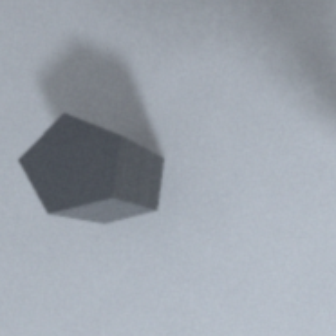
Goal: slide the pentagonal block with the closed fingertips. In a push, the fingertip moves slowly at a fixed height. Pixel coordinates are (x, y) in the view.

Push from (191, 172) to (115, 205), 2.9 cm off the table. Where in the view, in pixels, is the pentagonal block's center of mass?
(101, 173)

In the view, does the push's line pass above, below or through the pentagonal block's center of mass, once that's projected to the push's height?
Below it

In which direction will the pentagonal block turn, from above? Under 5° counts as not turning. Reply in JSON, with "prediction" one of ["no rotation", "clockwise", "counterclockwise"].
{"prediction": "clockwise"}
